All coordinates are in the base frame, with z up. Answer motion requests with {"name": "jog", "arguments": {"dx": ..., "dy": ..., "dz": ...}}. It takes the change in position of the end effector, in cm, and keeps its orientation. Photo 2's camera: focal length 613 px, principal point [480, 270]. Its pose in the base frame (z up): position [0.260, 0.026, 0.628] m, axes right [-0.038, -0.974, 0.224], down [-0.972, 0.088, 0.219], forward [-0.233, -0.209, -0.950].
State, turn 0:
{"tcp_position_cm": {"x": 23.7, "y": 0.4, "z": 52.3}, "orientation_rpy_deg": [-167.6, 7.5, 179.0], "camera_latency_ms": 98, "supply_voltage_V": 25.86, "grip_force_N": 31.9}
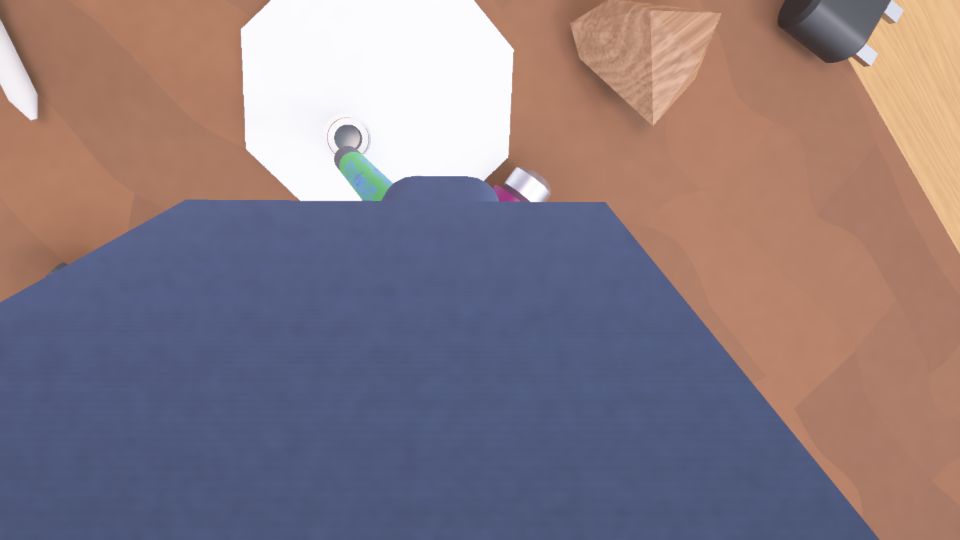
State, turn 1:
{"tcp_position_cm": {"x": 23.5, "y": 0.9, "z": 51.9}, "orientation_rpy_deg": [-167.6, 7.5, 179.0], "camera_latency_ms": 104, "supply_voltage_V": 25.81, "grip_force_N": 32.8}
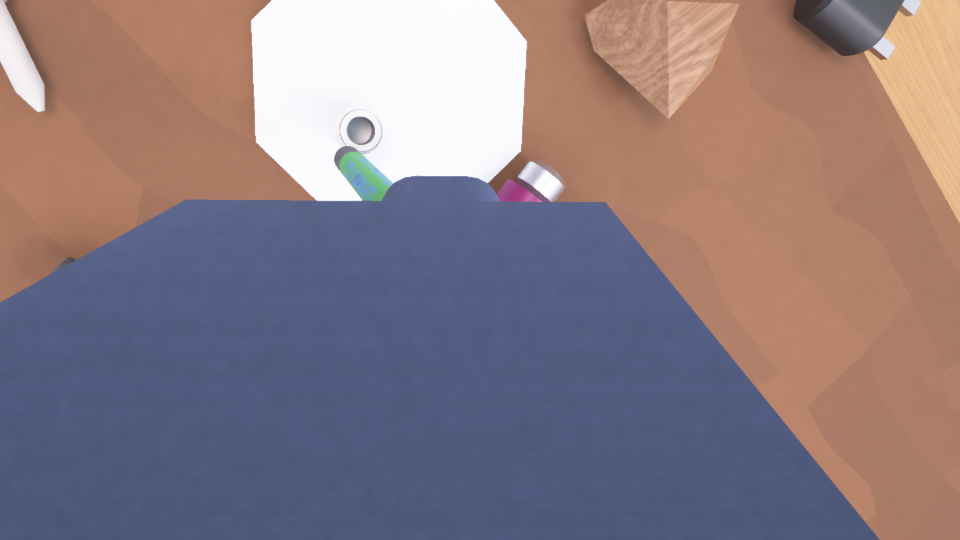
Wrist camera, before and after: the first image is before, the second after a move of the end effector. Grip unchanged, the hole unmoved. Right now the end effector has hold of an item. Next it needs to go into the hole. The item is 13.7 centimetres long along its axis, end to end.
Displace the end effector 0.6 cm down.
{"name": "jog", "arguments": {"dx": 0.0, "dy": 0.0, "dz": -0.6}}
